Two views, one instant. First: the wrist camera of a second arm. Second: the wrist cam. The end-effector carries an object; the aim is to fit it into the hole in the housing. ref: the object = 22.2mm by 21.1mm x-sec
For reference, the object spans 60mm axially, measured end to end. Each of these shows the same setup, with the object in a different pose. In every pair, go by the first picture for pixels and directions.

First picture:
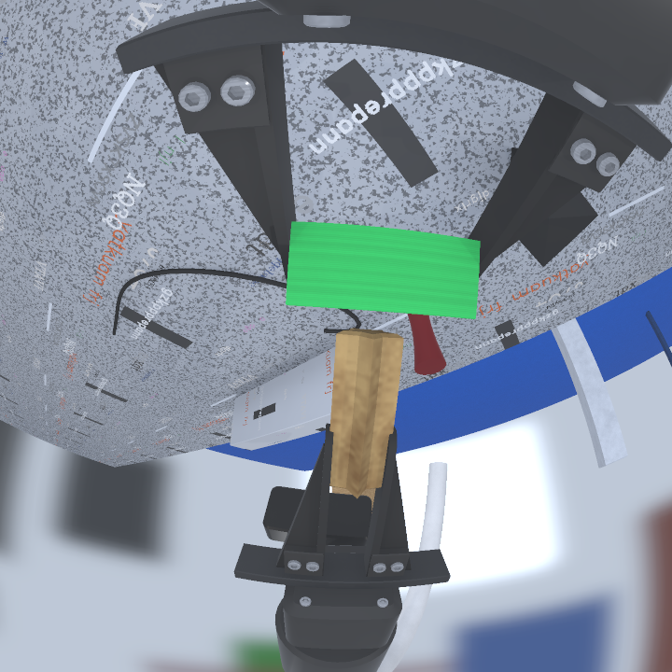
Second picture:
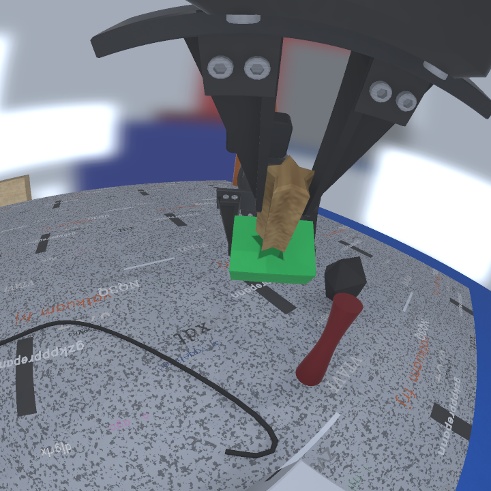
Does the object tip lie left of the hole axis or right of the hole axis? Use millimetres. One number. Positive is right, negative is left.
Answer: 0
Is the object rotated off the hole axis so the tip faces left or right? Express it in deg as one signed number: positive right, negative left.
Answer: 0
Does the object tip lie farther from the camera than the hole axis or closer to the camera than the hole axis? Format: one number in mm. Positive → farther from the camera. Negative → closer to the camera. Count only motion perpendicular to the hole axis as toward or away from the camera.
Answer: 0
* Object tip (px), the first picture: x=369, y=331
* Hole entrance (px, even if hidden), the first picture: x=371, y=309
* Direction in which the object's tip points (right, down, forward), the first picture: [0.07, -0.99, -0.12]

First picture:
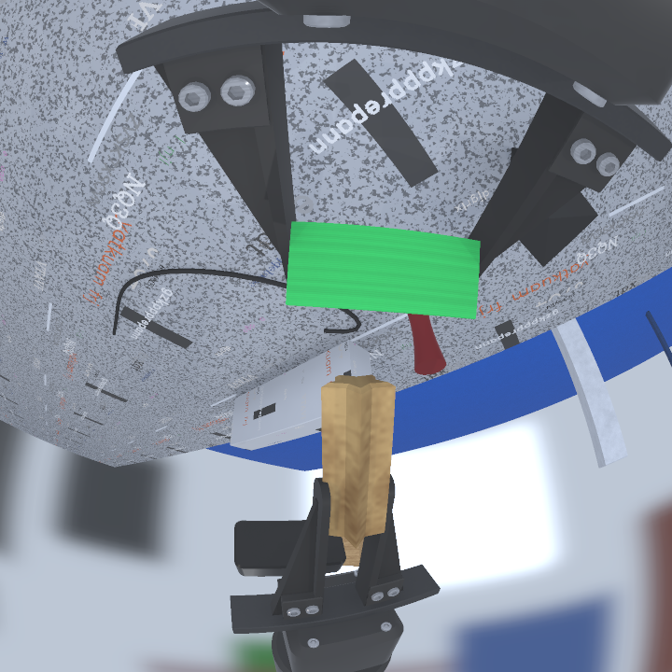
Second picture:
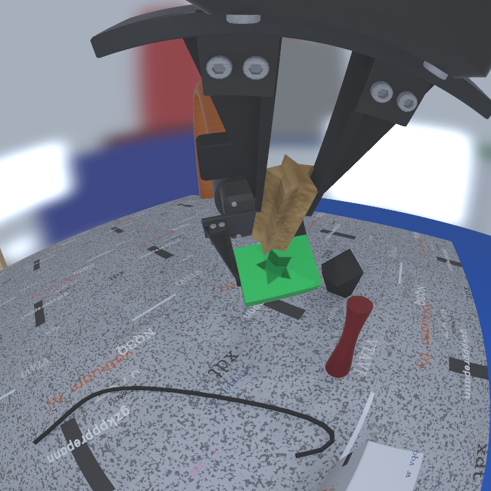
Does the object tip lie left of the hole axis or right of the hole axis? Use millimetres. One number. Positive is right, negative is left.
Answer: -2
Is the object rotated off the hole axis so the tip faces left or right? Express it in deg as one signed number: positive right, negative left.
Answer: -4
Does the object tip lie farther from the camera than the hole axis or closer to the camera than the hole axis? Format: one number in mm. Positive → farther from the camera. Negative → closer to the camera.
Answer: -11
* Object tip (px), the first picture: x=357, y=380
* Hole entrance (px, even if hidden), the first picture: x=371, y=309
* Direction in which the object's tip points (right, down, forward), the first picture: [0.00, -1.00, -0.09]

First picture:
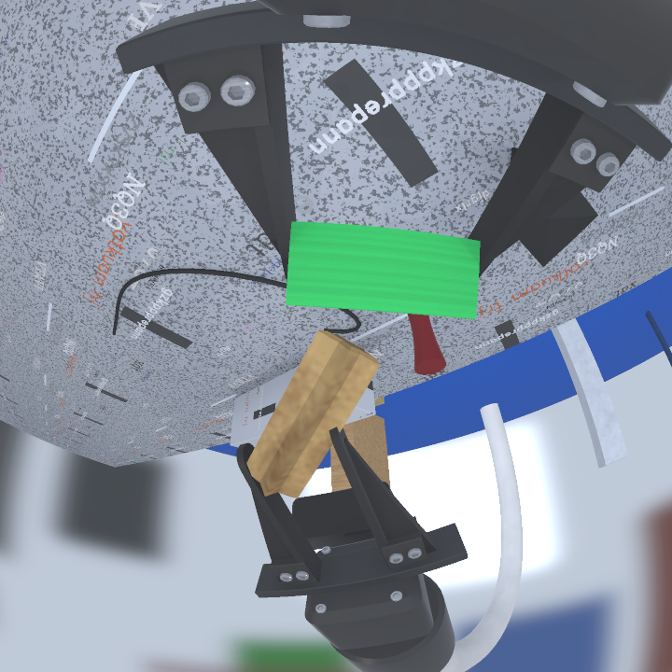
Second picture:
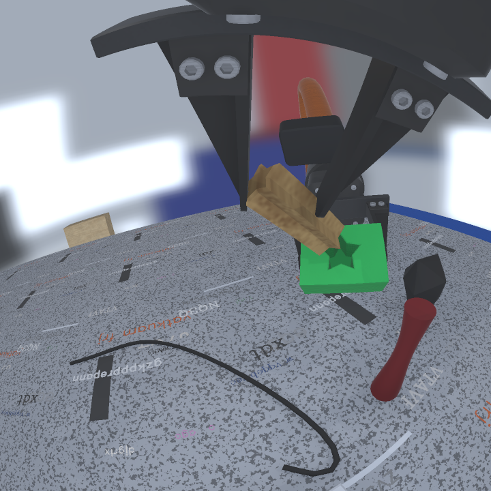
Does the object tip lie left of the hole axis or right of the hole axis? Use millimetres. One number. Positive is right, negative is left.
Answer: -6
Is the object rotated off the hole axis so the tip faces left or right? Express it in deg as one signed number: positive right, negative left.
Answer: 25
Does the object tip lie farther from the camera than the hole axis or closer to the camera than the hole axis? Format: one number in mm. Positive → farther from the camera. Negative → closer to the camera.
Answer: -4
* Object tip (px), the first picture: x=351, y=343
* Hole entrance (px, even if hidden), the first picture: x=371, y=309
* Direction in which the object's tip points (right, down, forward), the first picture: [0.49, -0.87, -0.07]

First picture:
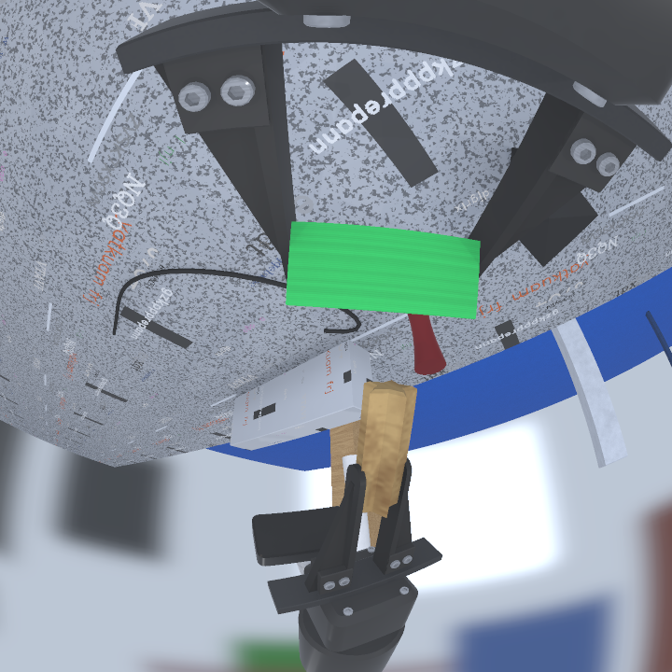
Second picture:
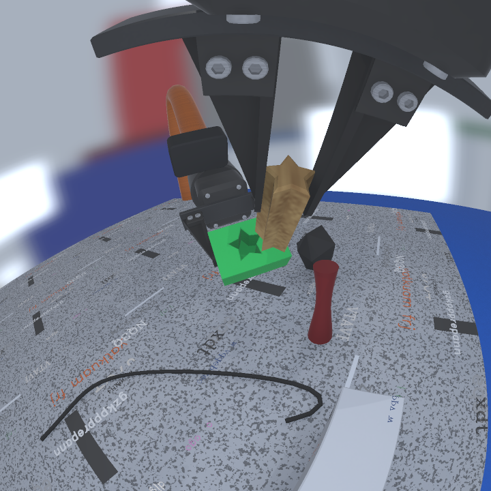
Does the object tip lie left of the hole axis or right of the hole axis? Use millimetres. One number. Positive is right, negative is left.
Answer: 9
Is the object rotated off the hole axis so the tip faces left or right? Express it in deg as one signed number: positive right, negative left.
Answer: 0
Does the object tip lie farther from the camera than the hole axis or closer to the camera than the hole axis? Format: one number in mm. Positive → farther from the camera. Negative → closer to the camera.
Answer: 16
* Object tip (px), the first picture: x=390, y=385
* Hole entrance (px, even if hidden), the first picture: x=371, y=309
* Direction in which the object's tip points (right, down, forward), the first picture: [0.07, -0.99, -0.12]

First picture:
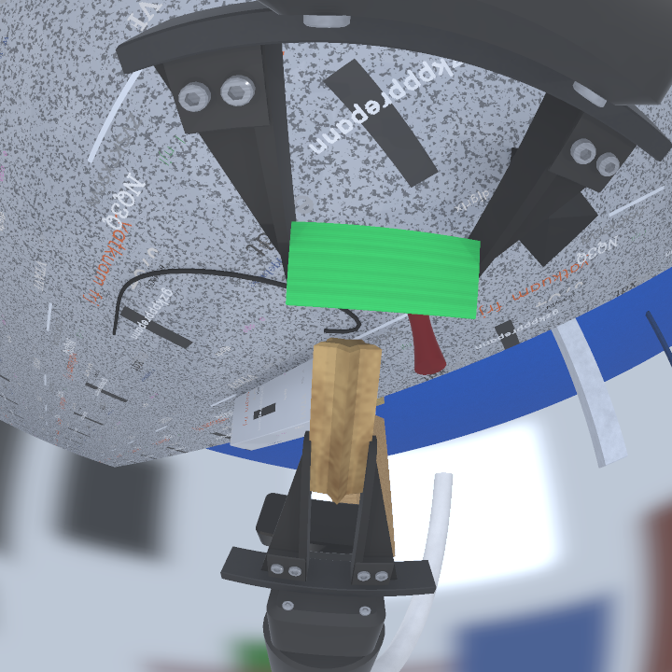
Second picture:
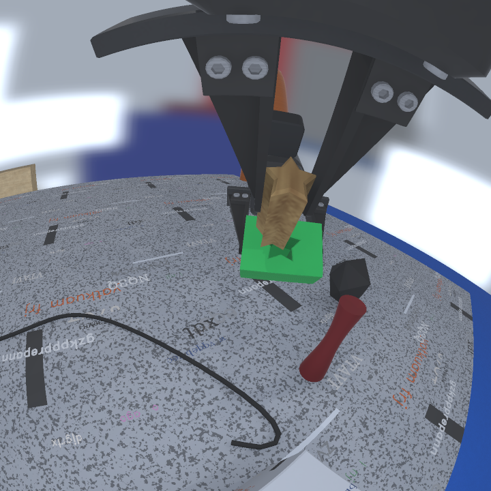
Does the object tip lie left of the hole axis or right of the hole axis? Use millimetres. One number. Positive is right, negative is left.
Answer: -7
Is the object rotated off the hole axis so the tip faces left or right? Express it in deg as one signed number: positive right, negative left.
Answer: 0
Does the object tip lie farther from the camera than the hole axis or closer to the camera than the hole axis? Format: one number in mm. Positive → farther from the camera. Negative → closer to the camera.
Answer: -1
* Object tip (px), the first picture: x=347, y=341
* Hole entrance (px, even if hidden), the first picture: x=371, y=309
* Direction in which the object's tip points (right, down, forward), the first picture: [0.07, -0.99, -0.16]
